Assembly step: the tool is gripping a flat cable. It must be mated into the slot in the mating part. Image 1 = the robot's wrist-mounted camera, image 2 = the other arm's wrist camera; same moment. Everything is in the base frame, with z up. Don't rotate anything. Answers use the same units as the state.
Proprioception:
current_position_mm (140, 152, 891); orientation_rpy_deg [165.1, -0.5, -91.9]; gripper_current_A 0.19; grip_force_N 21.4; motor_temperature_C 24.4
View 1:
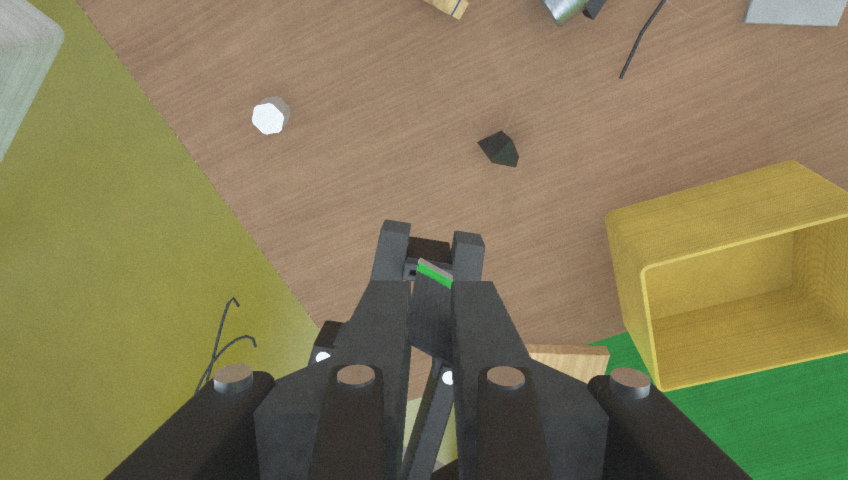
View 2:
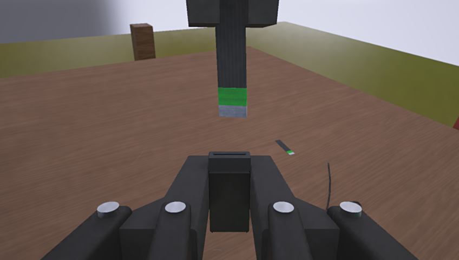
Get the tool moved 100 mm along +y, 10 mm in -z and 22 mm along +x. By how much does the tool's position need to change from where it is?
(22, 100, -10)
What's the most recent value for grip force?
21.4 N
